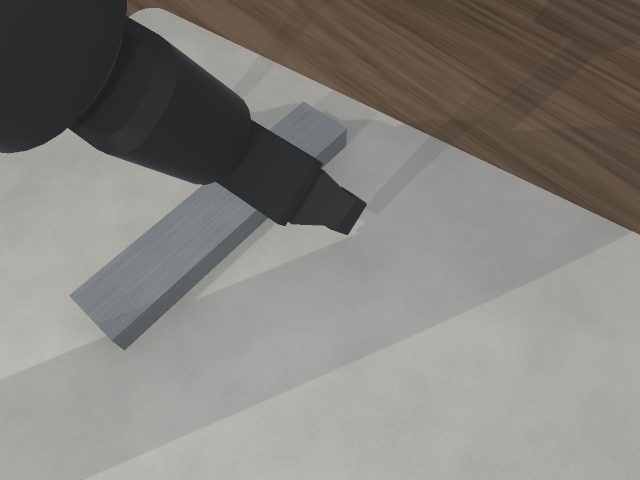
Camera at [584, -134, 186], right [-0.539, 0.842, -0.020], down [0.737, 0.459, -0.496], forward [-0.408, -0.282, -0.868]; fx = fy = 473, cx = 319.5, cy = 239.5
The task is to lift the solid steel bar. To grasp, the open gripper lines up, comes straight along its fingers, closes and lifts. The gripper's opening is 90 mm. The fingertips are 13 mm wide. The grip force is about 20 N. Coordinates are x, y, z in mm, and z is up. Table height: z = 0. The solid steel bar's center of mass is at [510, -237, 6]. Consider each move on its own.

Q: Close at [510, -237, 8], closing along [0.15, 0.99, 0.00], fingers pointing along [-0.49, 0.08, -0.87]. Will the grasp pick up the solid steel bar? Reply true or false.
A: true

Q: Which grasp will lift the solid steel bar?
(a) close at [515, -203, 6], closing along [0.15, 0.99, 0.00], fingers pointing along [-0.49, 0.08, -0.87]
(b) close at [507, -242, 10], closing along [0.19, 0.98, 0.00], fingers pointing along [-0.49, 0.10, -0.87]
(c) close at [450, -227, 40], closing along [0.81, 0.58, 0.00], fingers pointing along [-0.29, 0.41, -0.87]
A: (b)

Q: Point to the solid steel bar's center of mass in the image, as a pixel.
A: [224, 211]

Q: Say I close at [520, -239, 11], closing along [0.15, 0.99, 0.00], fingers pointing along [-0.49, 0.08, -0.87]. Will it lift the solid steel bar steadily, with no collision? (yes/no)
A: yes

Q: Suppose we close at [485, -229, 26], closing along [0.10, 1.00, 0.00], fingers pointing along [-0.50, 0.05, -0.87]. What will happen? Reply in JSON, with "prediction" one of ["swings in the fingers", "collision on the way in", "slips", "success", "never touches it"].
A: {"prediction": "never touches it"}

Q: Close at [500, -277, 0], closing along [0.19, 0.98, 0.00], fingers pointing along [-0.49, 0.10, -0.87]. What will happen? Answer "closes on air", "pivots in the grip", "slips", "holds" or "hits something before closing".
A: hits something before closing

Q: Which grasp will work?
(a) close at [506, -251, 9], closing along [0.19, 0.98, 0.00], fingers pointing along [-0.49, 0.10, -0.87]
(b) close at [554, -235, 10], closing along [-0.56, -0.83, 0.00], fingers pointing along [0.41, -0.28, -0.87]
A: (a)

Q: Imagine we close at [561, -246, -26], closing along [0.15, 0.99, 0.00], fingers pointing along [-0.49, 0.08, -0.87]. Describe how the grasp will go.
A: A finger hits the table on the way in.
